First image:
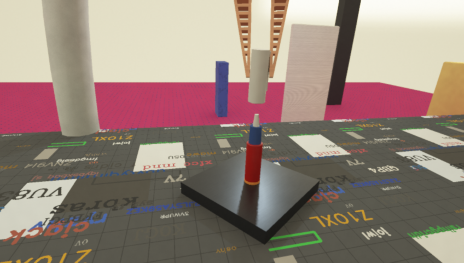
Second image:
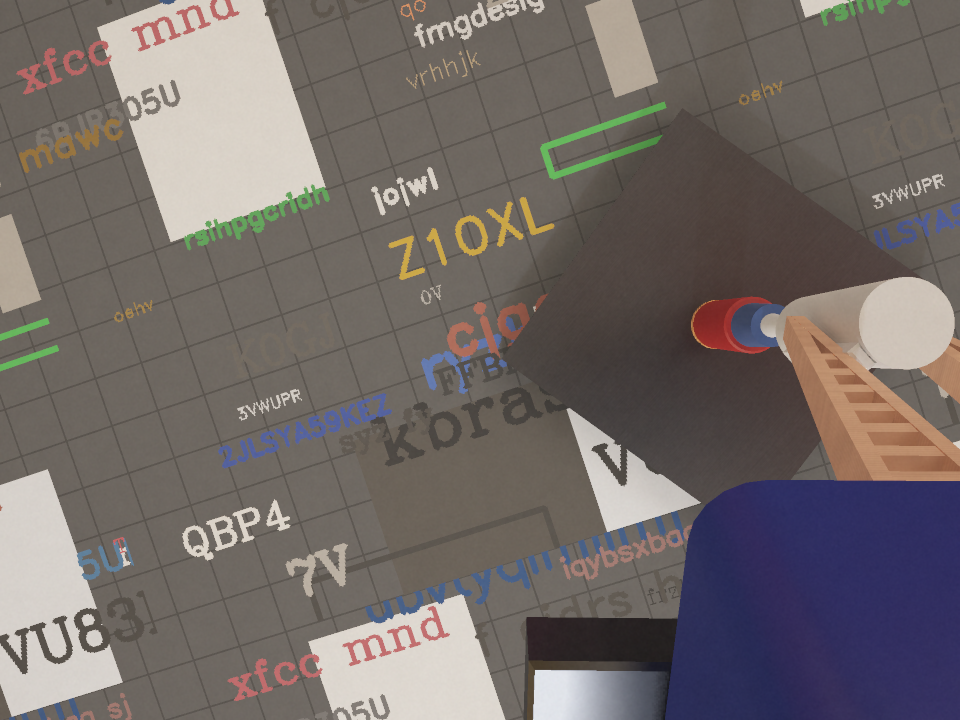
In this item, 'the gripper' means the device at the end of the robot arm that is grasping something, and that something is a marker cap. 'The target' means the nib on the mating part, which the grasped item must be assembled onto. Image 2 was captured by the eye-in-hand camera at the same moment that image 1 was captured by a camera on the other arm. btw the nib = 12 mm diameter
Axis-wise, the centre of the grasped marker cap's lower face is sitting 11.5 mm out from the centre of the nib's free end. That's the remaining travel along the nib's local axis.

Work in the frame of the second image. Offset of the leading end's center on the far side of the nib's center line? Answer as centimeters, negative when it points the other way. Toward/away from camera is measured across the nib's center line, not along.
0.1

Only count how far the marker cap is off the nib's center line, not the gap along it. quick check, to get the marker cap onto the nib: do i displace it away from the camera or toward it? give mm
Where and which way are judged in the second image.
toward the camera, 1 mm

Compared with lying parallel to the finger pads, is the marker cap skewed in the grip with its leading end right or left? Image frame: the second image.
Right
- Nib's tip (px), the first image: (256, 114)
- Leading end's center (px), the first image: (256, 101)
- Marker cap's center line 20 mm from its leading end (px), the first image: (258, 79)
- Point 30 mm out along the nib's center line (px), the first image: (259, 81)
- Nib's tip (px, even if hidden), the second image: (787, 325)
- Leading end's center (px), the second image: (810, 330)
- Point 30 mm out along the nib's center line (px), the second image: (838, 326)
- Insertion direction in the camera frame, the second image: [0.06, -0.05, 1.00]
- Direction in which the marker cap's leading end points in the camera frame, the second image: [0.07, -0.01, 1.00]
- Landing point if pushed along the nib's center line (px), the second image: (792, 330)
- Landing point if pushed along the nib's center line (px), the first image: (255, 114)
